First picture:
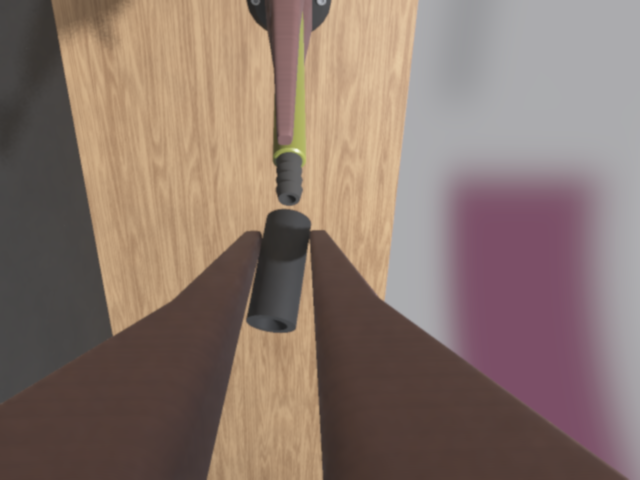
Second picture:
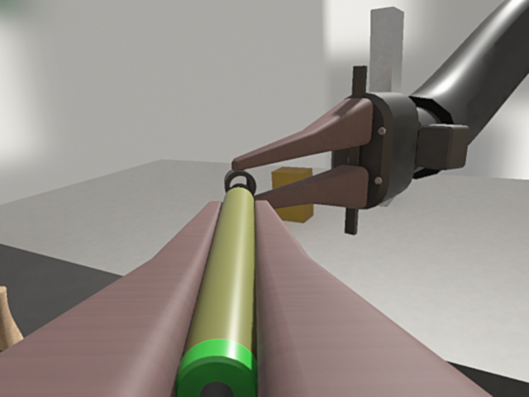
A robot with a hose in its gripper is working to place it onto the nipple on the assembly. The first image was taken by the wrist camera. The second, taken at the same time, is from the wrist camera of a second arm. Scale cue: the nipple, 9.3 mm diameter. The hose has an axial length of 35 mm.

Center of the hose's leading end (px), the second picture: [240, 186]
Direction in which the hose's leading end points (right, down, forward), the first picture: [0.12, -0.87, 0.47]
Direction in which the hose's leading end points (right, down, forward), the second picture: [0.10, 0.13, -0.99]
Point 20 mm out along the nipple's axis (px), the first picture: [288, 250]
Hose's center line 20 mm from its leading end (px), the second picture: [238, 183]

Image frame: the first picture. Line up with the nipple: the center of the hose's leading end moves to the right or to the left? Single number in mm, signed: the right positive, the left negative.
0.0
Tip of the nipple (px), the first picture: [289, 199]
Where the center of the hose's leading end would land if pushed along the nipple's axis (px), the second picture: [240, 191]

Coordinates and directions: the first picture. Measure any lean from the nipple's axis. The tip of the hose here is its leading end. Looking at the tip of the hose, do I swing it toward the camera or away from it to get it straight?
Away

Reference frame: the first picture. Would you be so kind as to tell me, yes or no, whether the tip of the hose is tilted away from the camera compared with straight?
No
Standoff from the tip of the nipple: 8.8 mm
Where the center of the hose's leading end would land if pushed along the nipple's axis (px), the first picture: [289, 199]
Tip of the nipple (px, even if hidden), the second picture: [239, 191]
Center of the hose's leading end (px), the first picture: [289, 220]
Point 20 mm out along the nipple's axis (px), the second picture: [241, 181]
